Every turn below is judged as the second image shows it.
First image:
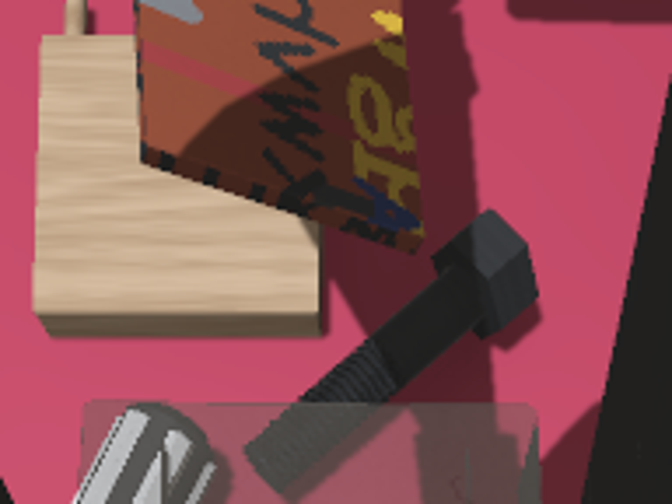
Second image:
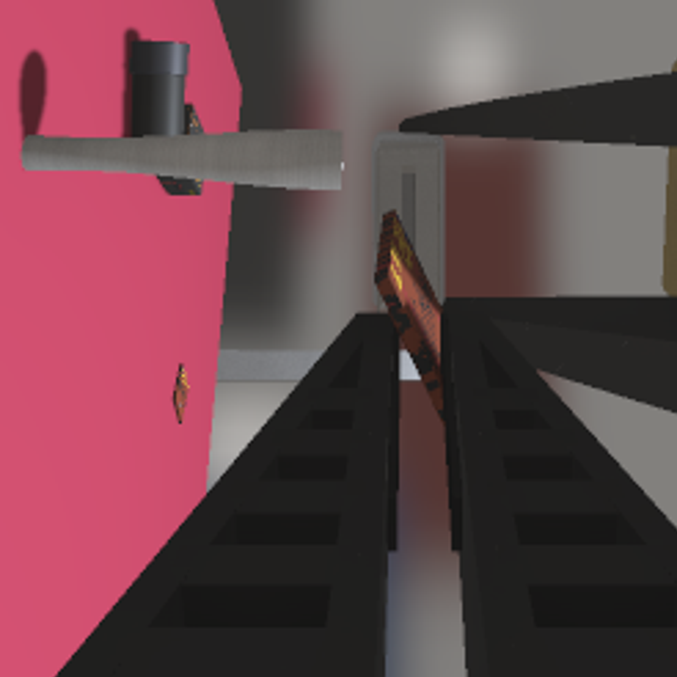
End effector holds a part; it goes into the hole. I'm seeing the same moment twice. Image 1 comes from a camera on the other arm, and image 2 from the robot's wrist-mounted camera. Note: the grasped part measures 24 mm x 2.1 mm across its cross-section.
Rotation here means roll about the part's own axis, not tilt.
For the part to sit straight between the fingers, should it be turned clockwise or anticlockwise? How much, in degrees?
clockwise, 25 degrees

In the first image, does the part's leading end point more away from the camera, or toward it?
toward

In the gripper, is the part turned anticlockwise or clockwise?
anticlockwise
